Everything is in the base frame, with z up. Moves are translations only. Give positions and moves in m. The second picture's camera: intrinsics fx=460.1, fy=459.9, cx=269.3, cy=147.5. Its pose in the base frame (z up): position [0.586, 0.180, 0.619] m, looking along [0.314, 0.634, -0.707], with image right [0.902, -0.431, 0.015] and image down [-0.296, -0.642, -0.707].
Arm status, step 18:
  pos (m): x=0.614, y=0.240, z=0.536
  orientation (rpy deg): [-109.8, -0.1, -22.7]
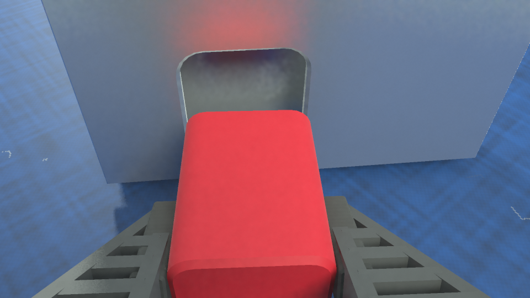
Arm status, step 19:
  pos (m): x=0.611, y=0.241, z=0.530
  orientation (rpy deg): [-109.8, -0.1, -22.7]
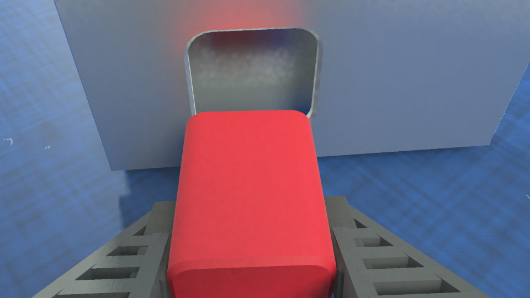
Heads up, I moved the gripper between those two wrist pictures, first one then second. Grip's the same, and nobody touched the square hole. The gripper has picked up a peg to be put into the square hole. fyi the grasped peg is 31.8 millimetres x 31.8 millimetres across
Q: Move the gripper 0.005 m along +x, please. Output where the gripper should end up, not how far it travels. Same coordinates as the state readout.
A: x=0.616, y=0.241, z=0.530
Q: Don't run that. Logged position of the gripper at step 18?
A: x=0.614, y=0.240, z=0.536
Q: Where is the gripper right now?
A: x=0.611, y=0.241, z=0.530
